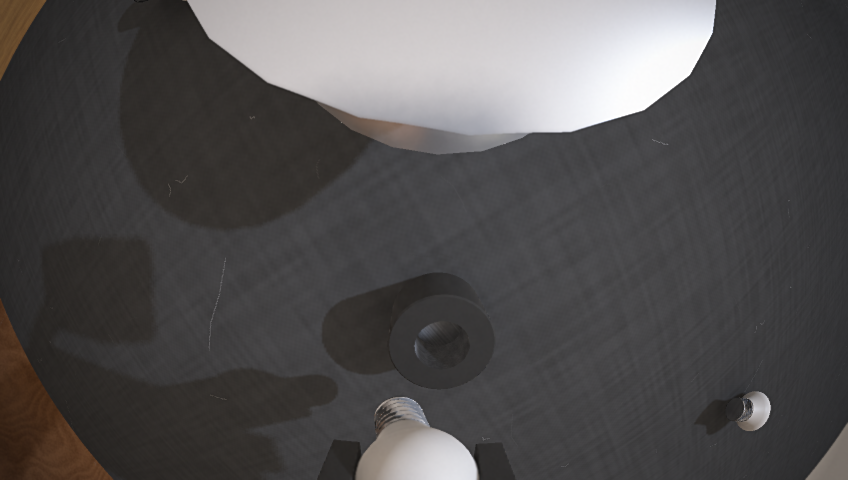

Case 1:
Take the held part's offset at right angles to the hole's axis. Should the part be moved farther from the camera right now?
No

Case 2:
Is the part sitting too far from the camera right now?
Yes

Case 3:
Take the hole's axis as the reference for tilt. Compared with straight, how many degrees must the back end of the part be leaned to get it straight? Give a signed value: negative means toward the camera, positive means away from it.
+10°

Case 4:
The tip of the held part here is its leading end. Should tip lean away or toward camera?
toward

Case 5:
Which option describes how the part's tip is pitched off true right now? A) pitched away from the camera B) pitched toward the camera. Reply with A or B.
A

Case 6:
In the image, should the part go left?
No

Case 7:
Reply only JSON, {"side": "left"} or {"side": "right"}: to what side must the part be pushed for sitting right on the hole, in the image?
{"side": "right"}

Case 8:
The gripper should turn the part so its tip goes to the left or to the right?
So the tip goes to the right.

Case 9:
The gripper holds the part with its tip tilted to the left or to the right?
The tip is tilted to the left.
